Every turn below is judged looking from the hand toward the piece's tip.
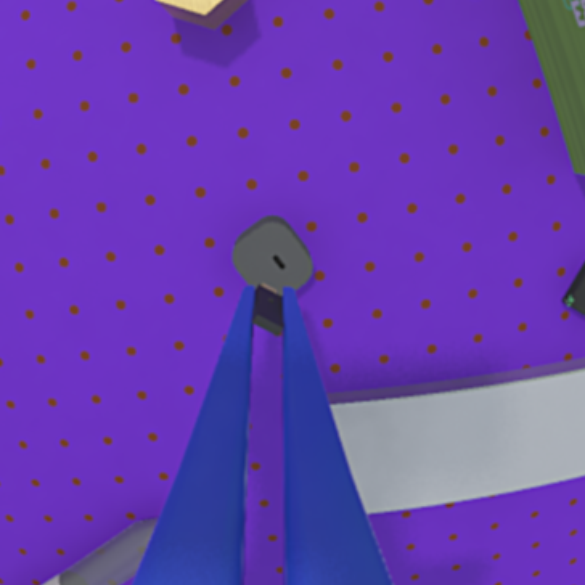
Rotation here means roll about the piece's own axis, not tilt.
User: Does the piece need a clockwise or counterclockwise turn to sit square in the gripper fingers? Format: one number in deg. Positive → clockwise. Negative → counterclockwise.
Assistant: -27.6
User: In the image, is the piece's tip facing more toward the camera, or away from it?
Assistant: away
